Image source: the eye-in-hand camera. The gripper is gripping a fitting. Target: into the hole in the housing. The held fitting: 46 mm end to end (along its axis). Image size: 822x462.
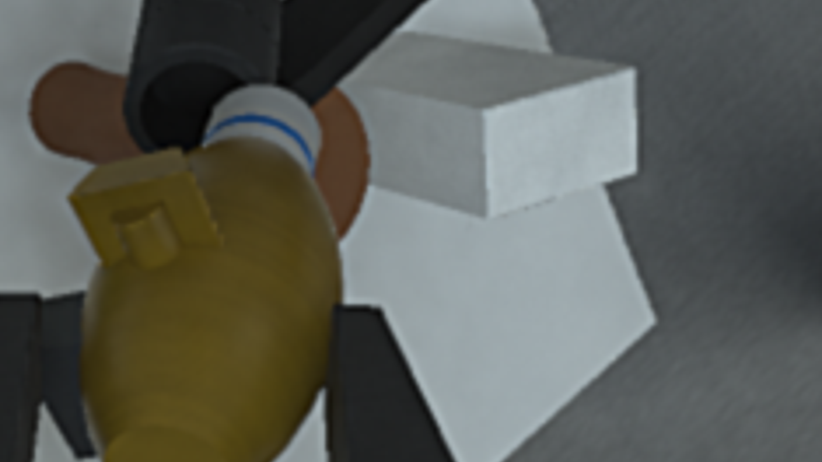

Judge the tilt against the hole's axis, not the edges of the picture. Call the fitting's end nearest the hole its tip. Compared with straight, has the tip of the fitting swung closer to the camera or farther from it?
closer
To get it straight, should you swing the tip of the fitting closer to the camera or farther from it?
farther
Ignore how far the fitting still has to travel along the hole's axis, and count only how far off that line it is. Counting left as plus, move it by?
6.6 mm
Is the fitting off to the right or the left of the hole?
It's off to the right.
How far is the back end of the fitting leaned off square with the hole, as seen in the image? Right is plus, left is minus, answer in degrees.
-6.9°
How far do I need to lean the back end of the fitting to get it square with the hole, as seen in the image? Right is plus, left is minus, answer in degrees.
6.9°
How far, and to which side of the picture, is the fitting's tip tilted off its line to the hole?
6.9° to the right
